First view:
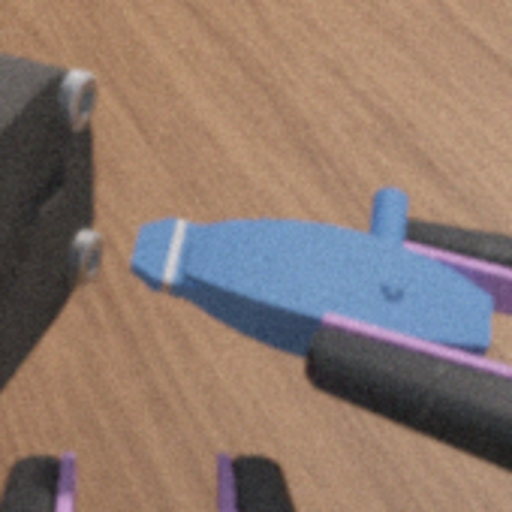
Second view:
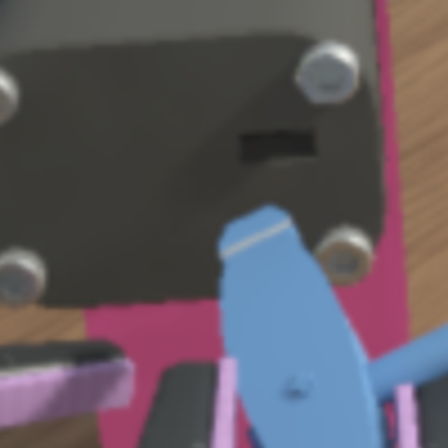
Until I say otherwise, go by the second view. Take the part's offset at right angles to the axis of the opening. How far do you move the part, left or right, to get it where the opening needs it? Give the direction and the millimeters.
2.3 mm right
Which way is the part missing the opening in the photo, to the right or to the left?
It's missing it to the left.
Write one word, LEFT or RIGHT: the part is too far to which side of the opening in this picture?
LEFT
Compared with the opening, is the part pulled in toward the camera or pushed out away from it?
Pushed out
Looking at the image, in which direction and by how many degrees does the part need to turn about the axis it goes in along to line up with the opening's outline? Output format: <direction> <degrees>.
clockwise 17.2
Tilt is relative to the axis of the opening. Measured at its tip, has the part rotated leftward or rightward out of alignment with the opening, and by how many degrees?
Leftward, 15.4°
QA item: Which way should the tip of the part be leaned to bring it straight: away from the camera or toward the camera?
The tip should be leaned 7.6° away from the camera.
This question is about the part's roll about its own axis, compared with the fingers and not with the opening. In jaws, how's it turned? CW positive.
-20.5°
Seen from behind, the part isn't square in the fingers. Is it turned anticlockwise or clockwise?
anticlockwise
